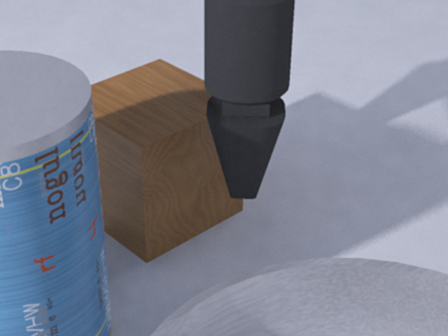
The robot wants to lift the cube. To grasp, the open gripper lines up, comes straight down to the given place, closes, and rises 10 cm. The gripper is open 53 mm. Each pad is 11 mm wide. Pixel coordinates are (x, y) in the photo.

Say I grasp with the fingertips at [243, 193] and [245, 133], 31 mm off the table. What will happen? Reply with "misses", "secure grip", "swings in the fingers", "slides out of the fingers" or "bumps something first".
slides out of the fingers
